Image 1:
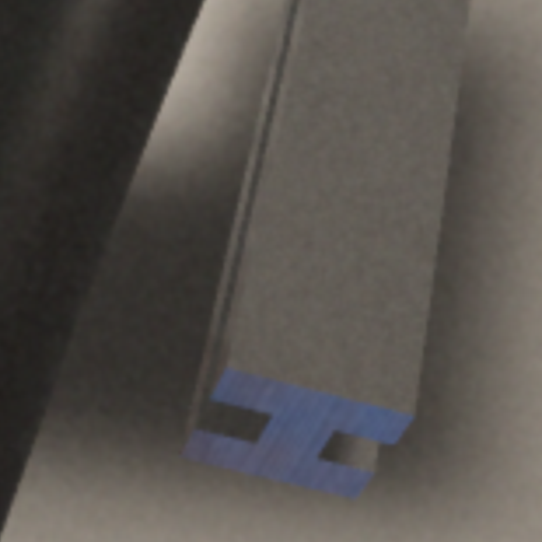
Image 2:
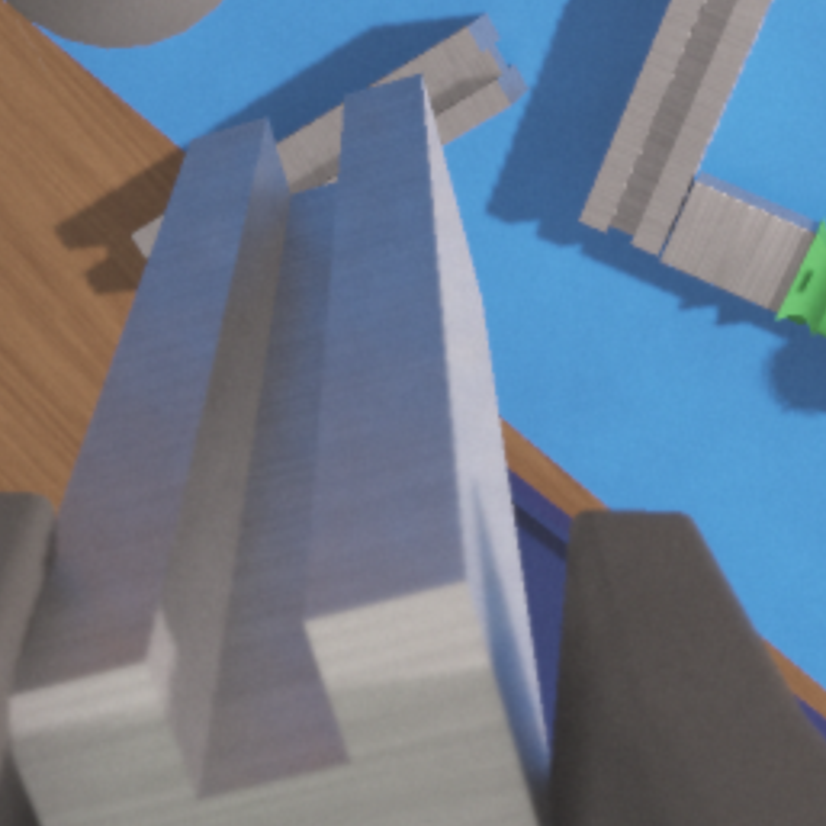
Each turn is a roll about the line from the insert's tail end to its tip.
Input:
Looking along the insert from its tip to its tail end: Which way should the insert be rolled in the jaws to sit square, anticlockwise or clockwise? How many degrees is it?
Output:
Anticlockwise, 17.4°
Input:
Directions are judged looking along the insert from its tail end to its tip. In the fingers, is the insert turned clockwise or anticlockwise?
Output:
Anticlockwise
